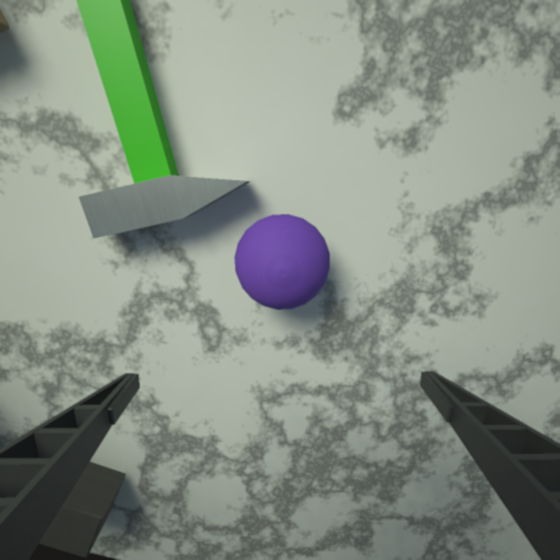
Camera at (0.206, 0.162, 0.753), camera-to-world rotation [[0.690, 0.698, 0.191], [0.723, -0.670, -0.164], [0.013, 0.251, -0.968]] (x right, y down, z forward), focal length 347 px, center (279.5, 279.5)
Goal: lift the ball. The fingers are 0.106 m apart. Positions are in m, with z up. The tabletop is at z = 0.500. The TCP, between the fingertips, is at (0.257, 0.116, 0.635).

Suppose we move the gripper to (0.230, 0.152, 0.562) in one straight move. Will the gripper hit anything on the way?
No.

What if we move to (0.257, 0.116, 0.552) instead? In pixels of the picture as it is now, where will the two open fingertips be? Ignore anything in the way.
(191, 307) and (365, 306)

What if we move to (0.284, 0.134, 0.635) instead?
(224, 395) and (499, 393)

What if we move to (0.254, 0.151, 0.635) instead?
(196, 312) and (490, 311)

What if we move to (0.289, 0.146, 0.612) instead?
(259, 356) and (496, 354)

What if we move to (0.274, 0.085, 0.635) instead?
(122, 455) and (385, 452)

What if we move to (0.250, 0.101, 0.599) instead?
(137, 348) and (356, 347)

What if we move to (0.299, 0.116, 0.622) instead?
(224, 424) and (465, 422)

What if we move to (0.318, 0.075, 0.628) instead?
(189, 515) and (425, 513)
